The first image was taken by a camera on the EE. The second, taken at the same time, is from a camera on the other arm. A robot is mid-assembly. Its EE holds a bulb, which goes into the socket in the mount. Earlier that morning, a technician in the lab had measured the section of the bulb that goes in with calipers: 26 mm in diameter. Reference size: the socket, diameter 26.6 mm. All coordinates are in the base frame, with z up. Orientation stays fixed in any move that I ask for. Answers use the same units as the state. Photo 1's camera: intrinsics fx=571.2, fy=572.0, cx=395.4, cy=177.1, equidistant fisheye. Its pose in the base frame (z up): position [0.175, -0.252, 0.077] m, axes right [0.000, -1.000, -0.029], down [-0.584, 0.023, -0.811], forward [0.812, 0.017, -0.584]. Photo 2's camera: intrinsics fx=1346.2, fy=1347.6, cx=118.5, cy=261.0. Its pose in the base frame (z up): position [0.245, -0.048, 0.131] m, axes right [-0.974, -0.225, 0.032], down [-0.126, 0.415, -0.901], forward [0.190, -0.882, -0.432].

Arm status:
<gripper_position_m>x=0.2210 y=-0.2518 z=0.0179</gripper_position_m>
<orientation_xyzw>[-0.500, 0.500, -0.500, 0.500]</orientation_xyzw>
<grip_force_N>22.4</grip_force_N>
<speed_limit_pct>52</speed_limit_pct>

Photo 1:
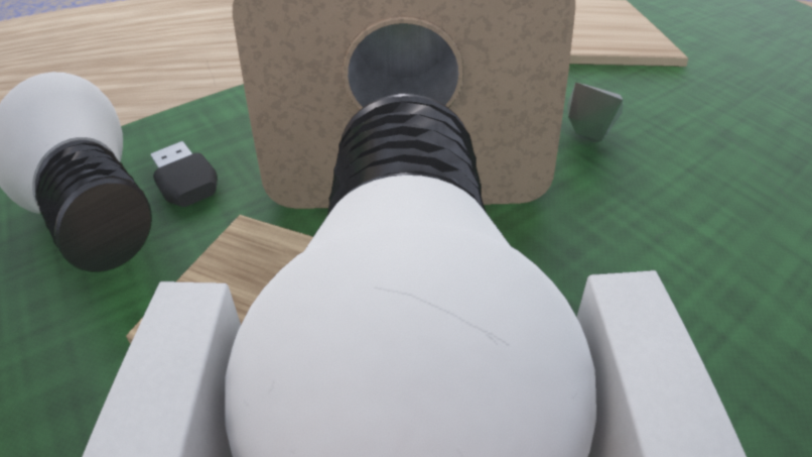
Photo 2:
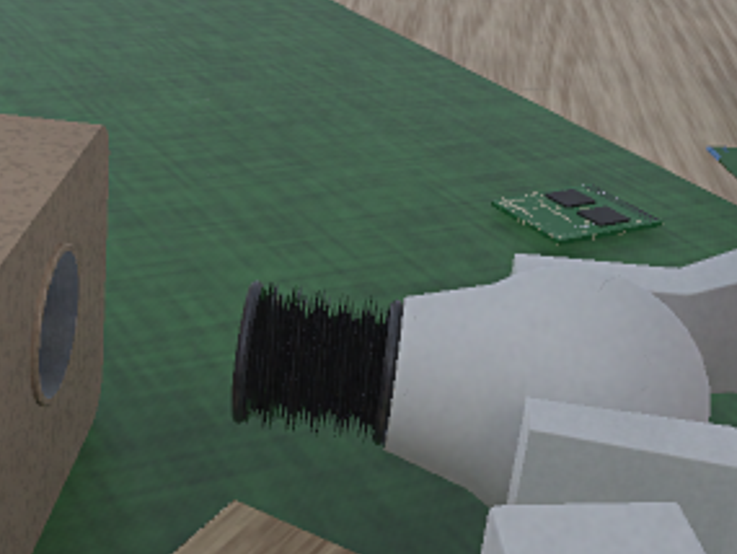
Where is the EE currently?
x=0.2210 y=-0.2518 z=0.0179
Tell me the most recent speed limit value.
52%
